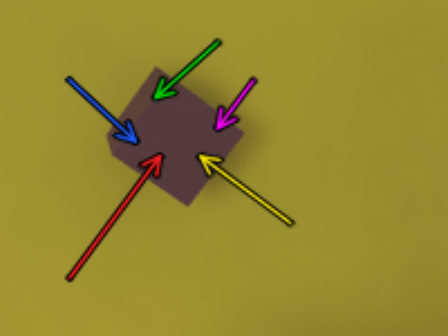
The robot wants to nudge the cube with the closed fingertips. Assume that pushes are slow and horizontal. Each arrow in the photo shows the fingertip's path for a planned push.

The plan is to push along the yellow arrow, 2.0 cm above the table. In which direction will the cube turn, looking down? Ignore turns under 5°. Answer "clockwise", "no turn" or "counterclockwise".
no turn
